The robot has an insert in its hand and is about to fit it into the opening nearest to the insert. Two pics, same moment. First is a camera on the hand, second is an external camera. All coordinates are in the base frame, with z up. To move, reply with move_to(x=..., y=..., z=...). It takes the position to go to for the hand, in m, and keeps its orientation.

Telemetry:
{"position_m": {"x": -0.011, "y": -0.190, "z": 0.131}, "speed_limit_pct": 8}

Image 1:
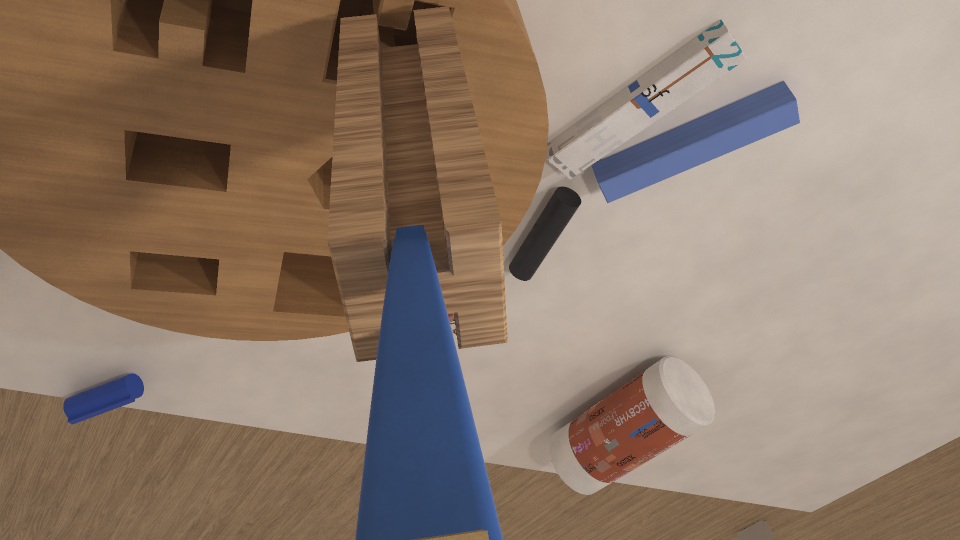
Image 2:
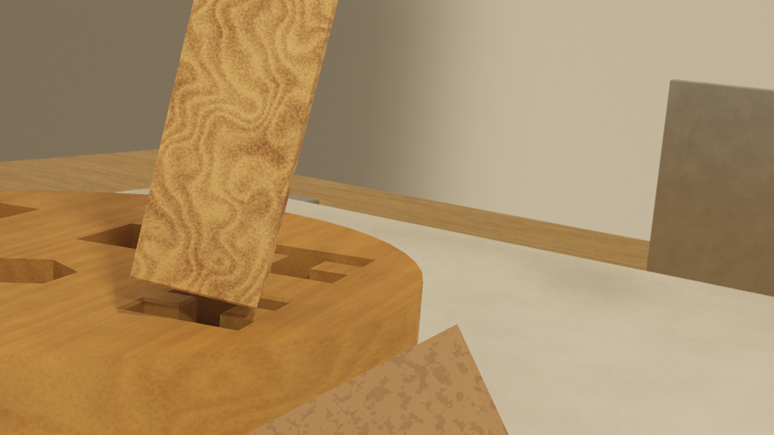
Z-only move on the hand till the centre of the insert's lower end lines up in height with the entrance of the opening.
move_to(x=-0.011, y=-0.190, z=0.122)
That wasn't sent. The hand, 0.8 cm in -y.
move_to(x=-0.011, y=-0.198, z=0.131)
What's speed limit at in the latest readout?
8%
